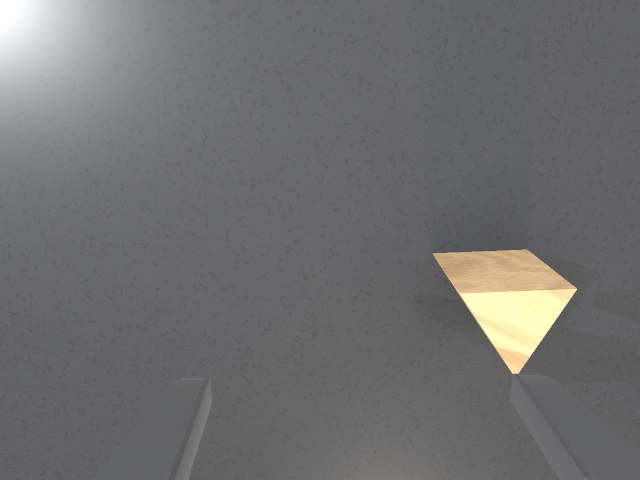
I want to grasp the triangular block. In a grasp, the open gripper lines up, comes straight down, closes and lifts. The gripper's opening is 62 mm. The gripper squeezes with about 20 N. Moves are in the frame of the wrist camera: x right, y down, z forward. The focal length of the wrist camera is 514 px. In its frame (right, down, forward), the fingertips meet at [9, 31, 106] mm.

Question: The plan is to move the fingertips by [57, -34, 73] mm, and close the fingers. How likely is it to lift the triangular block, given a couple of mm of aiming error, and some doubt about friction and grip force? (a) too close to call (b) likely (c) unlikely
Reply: c

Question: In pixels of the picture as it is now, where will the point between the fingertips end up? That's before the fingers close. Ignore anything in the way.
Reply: [507, 230]

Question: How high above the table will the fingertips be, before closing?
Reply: 12 mm
